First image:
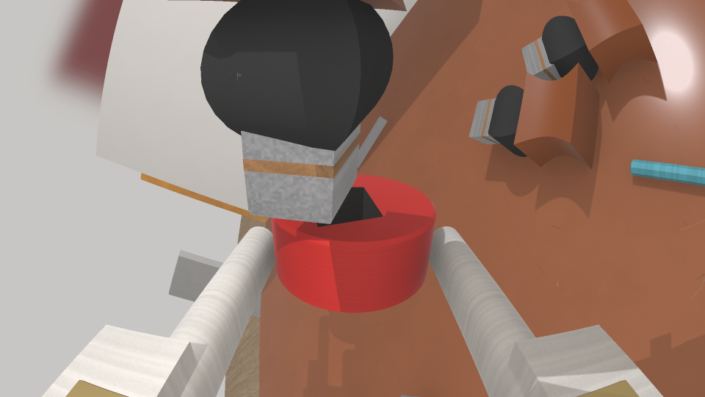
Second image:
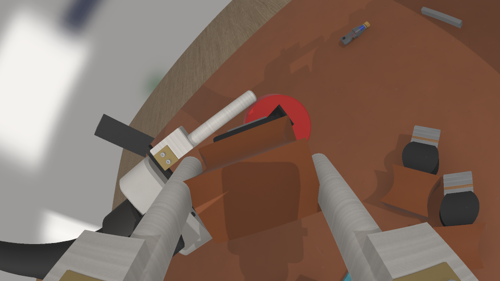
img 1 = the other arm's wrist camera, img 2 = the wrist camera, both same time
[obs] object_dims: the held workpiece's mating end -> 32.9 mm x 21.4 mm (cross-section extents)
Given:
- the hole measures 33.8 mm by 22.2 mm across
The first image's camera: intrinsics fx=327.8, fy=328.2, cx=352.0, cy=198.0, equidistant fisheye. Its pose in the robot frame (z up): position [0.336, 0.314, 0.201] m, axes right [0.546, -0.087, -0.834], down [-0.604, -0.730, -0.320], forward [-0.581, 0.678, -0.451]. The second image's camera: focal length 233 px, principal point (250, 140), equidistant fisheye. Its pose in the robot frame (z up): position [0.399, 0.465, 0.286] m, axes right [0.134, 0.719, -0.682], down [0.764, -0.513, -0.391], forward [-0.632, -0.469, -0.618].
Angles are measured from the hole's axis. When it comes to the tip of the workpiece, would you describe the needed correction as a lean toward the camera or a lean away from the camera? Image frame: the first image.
Toward

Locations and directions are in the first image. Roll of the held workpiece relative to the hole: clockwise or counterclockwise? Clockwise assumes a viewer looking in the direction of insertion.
clockwise

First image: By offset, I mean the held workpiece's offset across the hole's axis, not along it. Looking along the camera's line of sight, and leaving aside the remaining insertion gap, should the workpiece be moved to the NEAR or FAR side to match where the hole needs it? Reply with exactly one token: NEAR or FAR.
FAR

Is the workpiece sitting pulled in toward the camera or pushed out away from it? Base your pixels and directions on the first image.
Pulled in toward the camera, 19.7 mm.

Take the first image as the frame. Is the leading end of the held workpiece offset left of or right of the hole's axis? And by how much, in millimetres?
left, 10.6 mm

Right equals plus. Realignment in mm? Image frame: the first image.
10.6 mm

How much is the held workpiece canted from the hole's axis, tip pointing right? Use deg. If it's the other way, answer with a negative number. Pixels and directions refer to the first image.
-1

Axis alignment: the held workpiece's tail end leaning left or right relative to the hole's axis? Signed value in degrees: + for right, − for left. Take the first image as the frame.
1
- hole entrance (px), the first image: (342, 202)
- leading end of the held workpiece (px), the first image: (309, 194)
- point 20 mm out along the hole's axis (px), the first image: (344, 148)
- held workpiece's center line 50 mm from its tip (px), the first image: (313, 12)
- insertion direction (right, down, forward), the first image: [-0.03, 0.92, 0.40]
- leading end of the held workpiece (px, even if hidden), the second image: (251, 134)
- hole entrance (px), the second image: (275, 126)
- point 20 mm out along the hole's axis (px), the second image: (280, 131)
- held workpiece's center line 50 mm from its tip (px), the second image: (253, 158)
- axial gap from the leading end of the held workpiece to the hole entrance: 11.3 mm
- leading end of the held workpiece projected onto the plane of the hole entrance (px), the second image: (250, 131)
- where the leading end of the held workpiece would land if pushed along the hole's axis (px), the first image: (310, 229)
